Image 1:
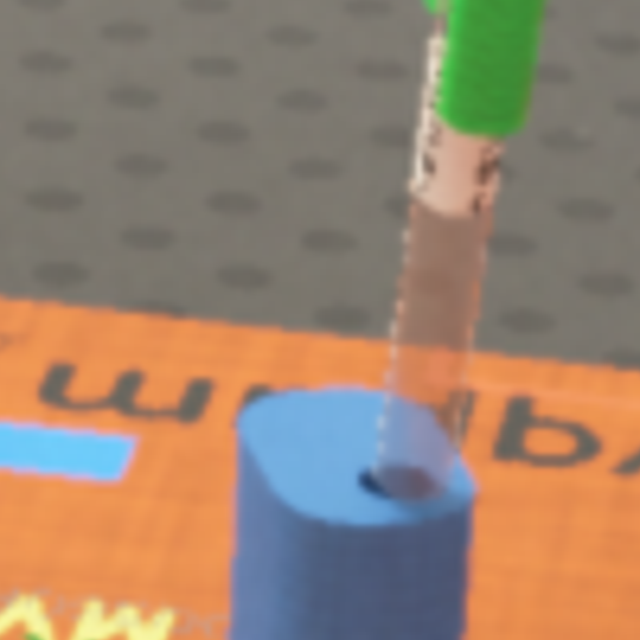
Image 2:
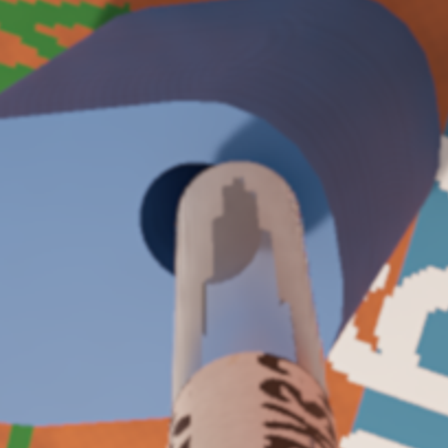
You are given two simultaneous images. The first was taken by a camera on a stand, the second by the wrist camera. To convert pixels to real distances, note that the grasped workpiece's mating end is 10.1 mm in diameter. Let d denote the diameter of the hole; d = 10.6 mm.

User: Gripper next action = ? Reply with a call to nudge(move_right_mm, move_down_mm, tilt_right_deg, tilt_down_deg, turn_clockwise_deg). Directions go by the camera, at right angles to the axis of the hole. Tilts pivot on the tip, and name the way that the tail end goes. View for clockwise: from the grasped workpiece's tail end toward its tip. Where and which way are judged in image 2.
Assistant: nudge(-4.0, 1.3, -15, 1, 0)
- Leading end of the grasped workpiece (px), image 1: [412, 479]
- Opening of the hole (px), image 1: [397, 481]
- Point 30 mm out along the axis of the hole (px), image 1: [411, 273]
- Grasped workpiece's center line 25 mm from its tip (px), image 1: [433, 332]
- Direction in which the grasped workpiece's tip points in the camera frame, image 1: [-0.10, 0.65, 0.75]
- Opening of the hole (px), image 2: [200, 224]
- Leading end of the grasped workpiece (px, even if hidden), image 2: [239, 219]
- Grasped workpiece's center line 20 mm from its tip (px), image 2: [243, 292]
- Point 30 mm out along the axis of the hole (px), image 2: [89, 342]
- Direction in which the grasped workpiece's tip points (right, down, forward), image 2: [-0.07, -0.36, 0.93]
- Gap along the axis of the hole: 2.4 mm
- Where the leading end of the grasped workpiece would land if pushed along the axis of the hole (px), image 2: [246, 211]
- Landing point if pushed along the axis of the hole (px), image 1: [411, 495]
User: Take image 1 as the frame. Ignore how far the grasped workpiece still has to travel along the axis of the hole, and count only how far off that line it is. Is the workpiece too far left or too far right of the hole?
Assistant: right
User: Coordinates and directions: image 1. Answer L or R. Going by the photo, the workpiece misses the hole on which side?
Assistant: R
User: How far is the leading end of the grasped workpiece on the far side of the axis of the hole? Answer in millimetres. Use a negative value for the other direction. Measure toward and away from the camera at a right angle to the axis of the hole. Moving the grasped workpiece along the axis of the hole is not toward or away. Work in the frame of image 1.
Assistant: -3.7
